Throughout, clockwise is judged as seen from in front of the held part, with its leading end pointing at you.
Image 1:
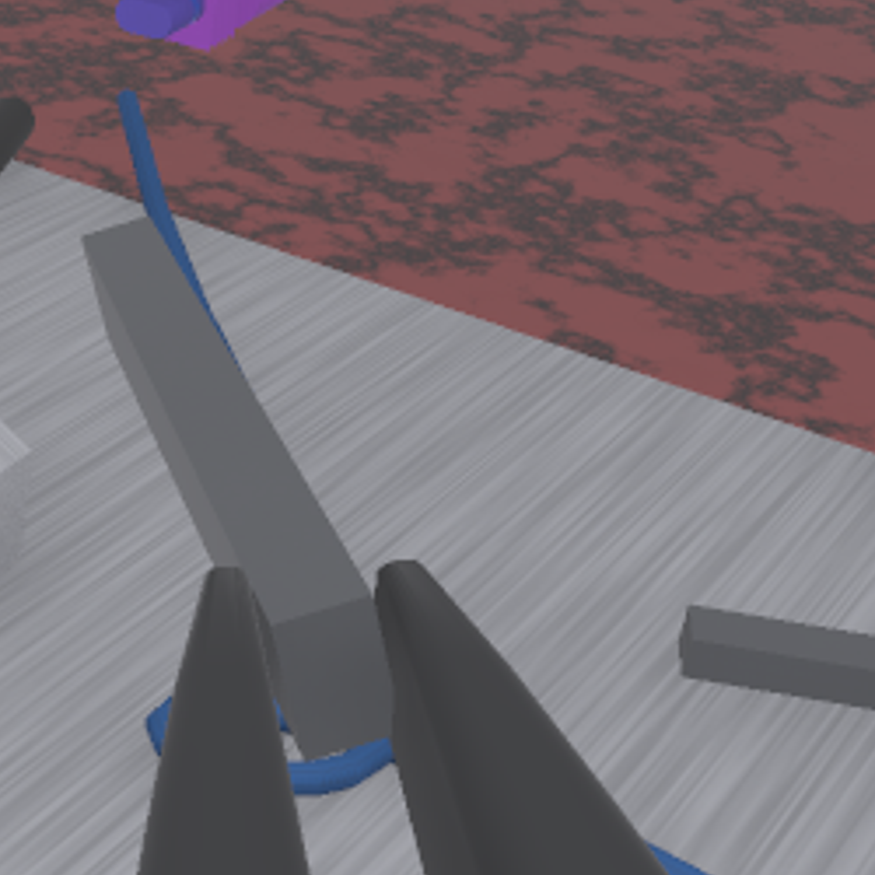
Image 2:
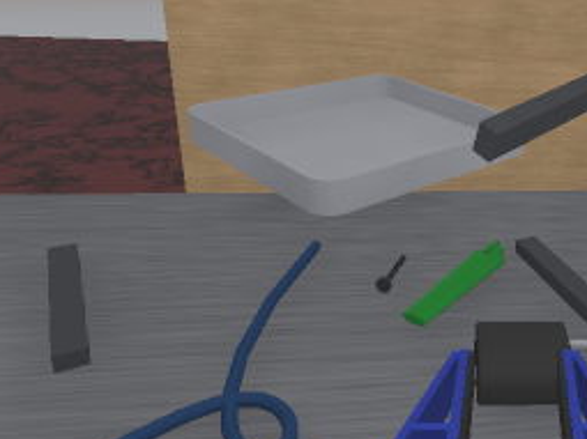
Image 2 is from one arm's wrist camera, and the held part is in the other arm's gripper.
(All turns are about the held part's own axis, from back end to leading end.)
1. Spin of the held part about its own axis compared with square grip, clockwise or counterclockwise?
Clockwise
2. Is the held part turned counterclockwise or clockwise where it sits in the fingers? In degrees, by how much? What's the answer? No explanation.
13° clockwise
